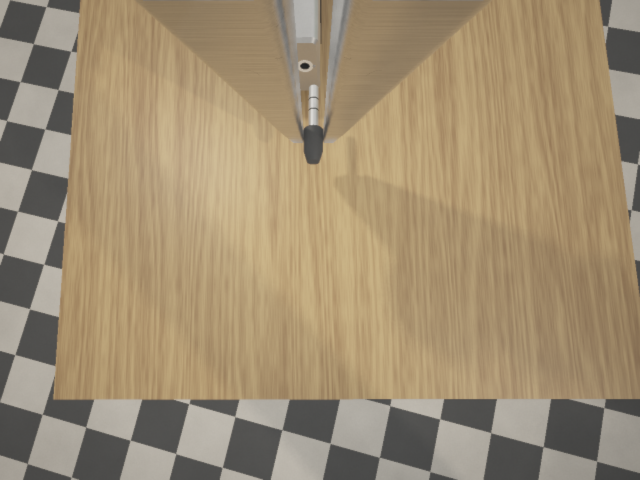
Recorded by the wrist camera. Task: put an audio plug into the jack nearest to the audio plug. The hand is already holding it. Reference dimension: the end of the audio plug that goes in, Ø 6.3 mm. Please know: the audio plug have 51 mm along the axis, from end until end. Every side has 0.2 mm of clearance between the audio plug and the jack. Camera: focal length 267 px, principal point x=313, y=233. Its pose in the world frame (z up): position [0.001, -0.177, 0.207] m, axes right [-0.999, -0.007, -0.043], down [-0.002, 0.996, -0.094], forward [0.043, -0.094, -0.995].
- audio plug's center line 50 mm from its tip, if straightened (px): x=313, y=161
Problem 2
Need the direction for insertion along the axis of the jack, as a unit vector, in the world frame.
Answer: [0.00, -1.00, 0.00]
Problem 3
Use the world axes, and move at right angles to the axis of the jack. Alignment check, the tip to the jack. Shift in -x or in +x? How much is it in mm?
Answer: +x, 6.3 mm
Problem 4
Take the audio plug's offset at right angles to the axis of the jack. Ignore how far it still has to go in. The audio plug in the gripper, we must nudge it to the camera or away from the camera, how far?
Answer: Away from the camera, 5.9 mm.
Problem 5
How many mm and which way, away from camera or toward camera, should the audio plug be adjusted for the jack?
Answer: 5.9 mm away from the camera.
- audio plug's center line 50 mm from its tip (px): x=313, y=160
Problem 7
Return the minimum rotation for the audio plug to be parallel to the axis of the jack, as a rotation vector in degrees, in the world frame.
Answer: [-3, 0, 0]
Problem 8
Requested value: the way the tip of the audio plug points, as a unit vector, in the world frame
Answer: [0.00, -1.00, -0.05]
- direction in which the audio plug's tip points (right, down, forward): [0.01, -0.99, 0.15]
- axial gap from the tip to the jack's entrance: 18.8 mm
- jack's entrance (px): x=304, y=66
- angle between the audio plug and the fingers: 81.6 degrees
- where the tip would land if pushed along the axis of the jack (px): x=313, y=59
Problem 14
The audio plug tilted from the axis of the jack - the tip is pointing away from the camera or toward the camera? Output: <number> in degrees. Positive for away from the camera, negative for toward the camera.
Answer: 3.0
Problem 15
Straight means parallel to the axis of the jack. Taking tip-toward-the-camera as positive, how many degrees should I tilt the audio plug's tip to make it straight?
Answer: 3.0 degrees
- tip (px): x=313, y=86
